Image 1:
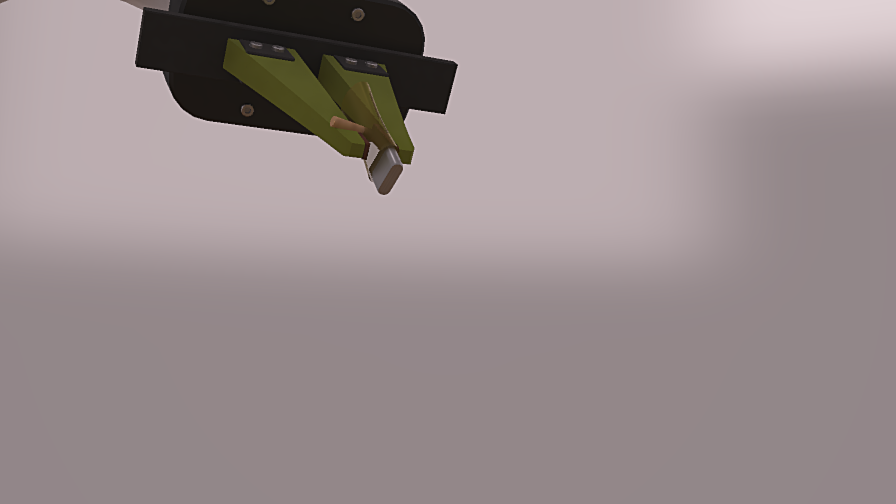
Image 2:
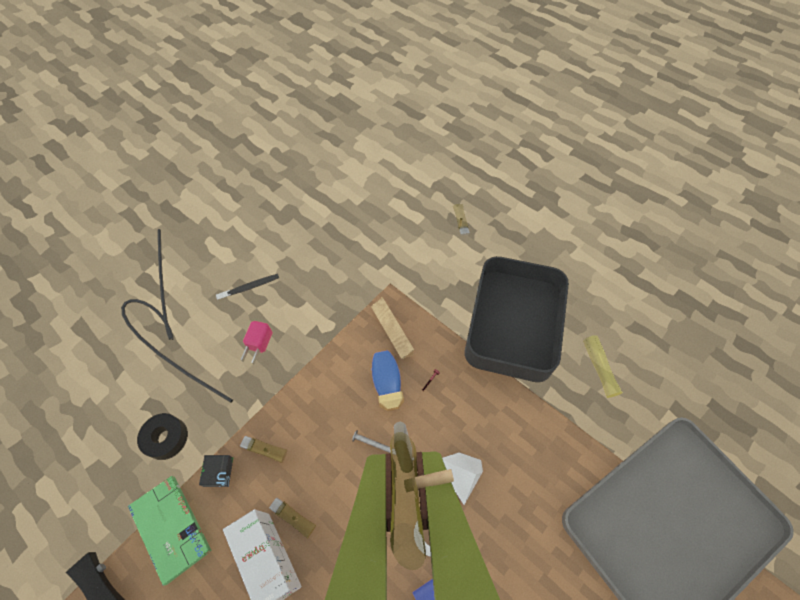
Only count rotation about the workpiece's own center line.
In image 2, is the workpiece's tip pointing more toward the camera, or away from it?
away
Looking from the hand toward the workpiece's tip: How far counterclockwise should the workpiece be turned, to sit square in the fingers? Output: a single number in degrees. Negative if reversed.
-12
